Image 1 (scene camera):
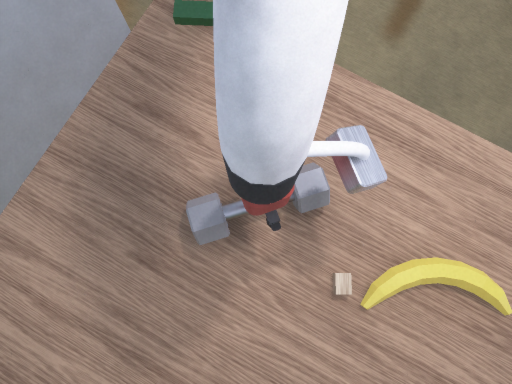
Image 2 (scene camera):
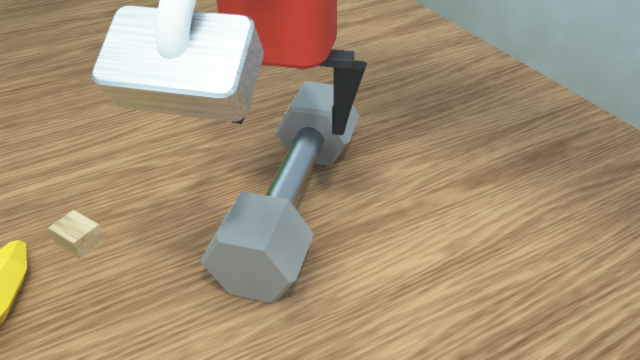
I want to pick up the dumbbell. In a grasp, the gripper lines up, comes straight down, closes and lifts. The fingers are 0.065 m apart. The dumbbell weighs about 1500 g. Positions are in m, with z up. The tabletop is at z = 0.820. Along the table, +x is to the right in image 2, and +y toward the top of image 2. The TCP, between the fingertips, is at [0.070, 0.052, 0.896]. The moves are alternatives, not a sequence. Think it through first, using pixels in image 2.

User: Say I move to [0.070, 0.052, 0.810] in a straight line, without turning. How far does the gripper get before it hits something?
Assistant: Path of the gripper's tip: [287, 126] to [294, 215]
Height above the table: 0.076 m to -0.010 m
After 0.077 m, a finger hits the table at [252, 204].
Answer: About 0.077 m

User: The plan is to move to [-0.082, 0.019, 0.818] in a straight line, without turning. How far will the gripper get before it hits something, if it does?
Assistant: Path of the gripper's tip: [287, 126] to [88, 240]
Height above the table: 0.076 m to -0.002 m
After 0.138 m, a finger hits the wooden block at [75, 211].
Answer: About 0.138 m
